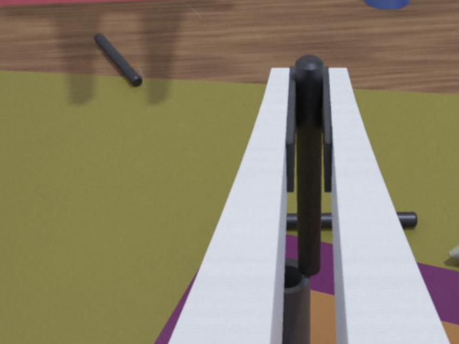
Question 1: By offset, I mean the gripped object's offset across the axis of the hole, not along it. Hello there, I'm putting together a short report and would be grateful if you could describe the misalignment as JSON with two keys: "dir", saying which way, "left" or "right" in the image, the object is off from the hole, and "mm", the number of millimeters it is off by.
{"dir": "right", "mm": 5.8}

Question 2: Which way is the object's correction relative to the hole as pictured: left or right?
Left

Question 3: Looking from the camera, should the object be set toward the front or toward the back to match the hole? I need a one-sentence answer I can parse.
It should be set toward the front.
